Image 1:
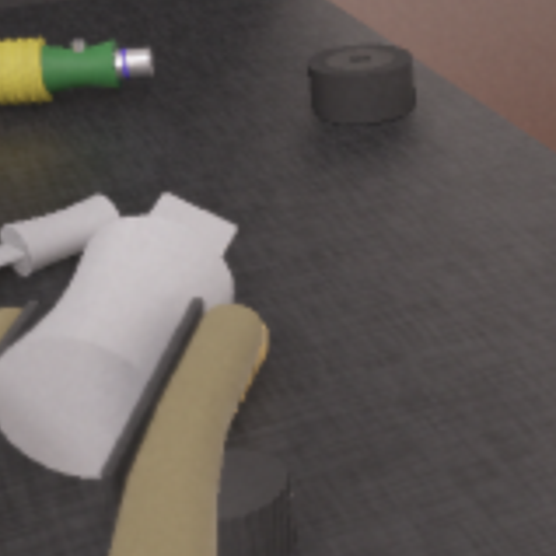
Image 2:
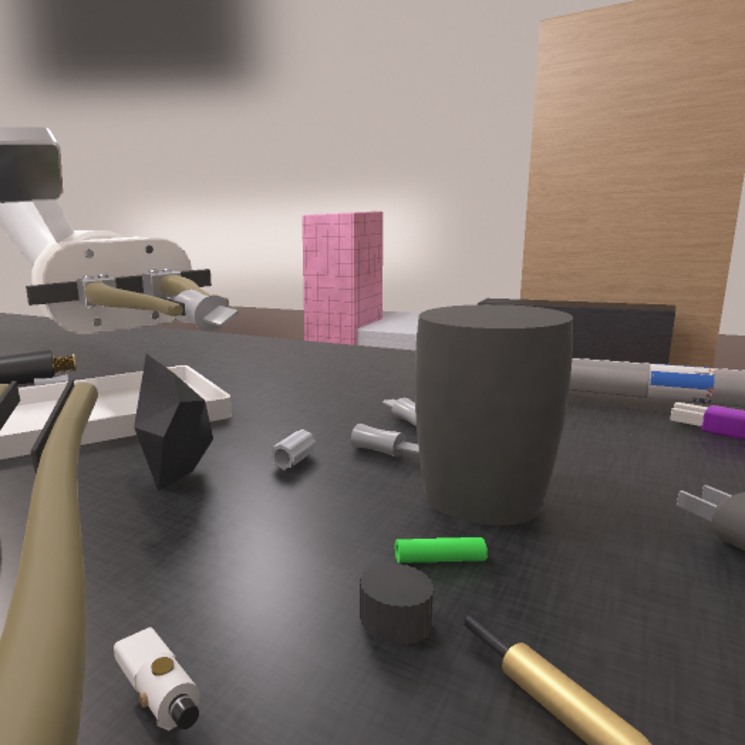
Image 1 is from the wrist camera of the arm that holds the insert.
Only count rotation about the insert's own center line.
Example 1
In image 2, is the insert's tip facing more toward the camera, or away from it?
toward

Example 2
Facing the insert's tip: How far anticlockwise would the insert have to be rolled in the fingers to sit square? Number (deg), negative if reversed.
-30

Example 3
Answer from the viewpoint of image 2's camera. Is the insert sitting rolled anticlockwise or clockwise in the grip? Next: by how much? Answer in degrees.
anticlockwise, 30 degrees

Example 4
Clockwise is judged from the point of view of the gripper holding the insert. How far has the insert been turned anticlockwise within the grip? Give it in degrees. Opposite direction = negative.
-30
